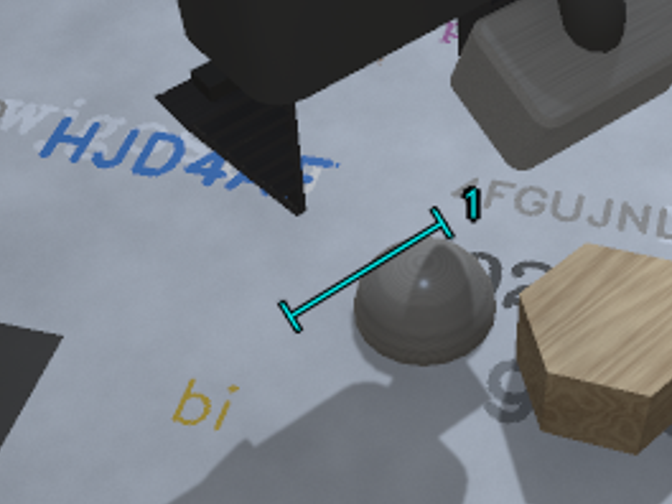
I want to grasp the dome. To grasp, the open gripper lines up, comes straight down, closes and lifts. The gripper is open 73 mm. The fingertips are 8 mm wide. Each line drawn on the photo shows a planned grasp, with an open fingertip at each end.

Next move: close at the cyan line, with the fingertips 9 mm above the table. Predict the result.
A finger catches its edge, and pushes it aside.
